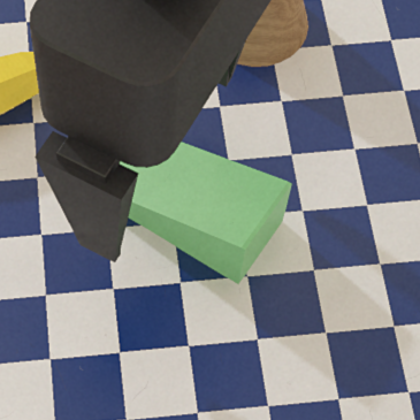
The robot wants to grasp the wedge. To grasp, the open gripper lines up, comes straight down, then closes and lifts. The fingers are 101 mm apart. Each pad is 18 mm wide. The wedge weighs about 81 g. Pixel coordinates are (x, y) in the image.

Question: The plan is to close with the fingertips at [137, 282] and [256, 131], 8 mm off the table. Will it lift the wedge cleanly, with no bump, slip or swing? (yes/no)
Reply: yes
